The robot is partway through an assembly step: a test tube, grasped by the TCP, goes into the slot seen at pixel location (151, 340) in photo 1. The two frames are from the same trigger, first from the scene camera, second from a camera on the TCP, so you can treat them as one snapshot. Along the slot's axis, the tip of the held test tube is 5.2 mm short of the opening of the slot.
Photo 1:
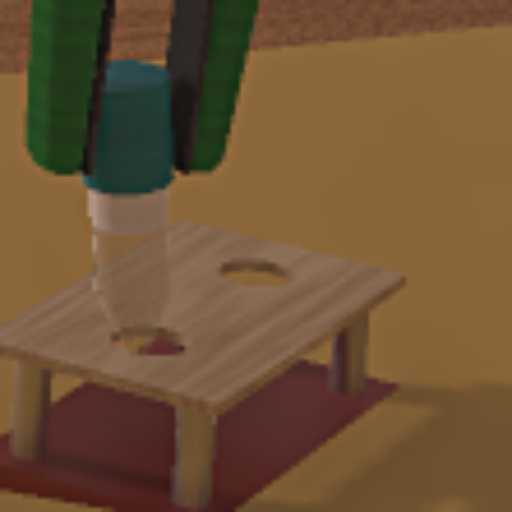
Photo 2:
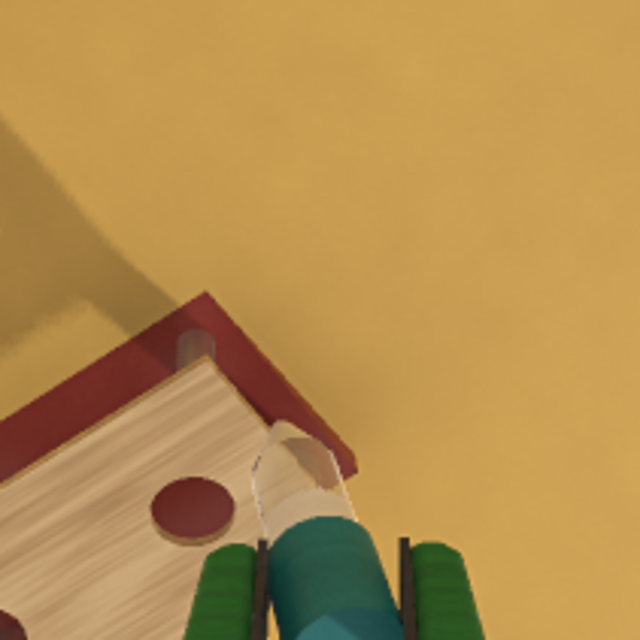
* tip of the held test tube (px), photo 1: [137, 354]
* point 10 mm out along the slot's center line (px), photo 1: [155, 269]
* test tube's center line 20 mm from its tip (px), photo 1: [129, 207]
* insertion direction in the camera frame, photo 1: [-0.03, 0.99, 0.17]
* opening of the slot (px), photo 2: [193, 512]
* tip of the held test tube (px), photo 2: [280, 429]
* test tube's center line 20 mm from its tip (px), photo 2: [312, 537]
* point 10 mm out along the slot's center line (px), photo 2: [192, 565]
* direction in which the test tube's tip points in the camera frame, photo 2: [-0.22, -0.41, 0.89]
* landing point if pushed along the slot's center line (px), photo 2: [278, 404]
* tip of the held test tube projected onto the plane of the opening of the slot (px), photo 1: [135, 392]
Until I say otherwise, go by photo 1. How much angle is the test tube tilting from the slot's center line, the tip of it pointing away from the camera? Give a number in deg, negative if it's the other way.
3
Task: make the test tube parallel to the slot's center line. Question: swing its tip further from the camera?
no
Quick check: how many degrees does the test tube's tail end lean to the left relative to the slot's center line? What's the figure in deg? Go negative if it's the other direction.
6
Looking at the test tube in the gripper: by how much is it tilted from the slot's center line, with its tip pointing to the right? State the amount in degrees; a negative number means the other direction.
6
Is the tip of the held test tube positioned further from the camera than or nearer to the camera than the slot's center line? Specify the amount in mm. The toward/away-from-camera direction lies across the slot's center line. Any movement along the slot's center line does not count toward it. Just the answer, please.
19 mm nearer
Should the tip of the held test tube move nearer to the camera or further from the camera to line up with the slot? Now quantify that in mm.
19 mm further
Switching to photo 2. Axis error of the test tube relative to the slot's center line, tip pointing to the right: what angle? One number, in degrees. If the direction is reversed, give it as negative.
-7
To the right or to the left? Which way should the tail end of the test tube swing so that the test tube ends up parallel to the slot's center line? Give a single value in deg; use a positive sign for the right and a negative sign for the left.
-7
